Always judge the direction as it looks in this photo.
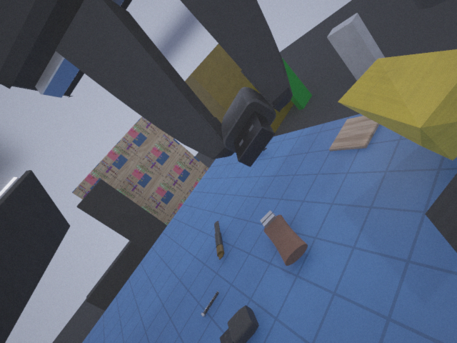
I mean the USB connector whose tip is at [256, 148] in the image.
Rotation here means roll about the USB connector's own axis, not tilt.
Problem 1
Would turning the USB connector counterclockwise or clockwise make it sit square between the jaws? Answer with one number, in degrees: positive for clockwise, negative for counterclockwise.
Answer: +14
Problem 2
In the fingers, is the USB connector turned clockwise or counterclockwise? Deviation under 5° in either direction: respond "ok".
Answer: Counterclockwise
